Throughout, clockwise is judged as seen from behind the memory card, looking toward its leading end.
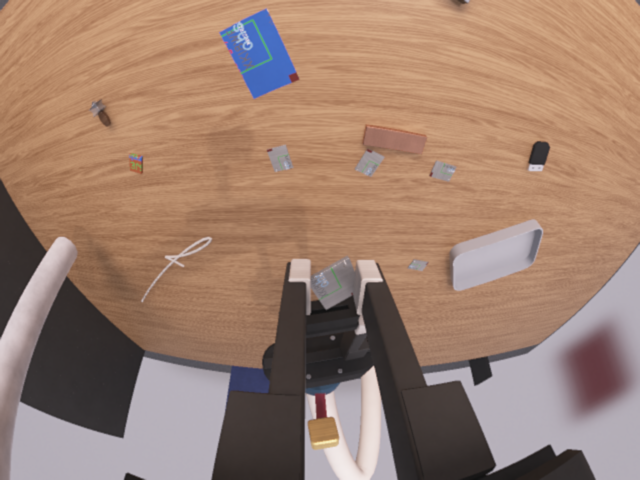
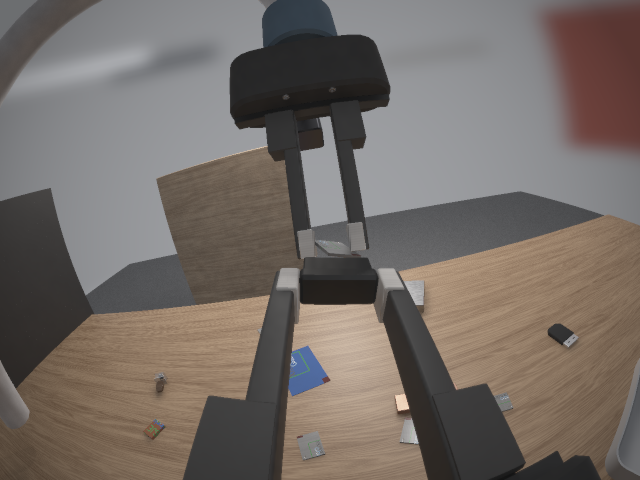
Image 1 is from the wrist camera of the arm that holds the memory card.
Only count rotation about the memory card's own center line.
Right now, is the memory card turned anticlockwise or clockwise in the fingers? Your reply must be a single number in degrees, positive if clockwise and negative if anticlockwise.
-22
